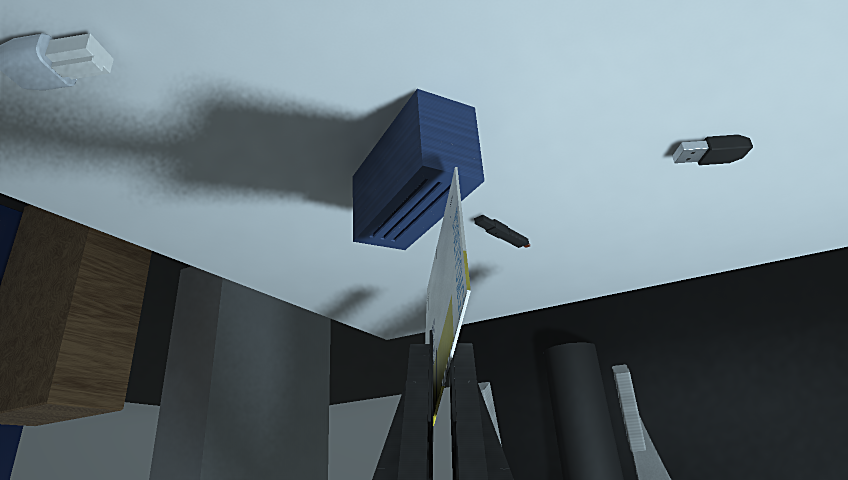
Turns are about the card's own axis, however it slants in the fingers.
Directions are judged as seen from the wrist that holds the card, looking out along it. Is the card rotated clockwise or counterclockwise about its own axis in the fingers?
Clockwise
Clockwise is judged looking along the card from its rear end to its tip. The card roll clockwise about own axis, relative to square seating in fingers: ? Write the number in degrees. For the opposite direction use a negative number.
+12
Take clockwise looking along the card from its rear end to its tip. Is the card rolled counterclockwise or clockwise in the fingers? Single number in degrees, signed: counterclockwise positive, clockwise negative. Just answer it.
-12
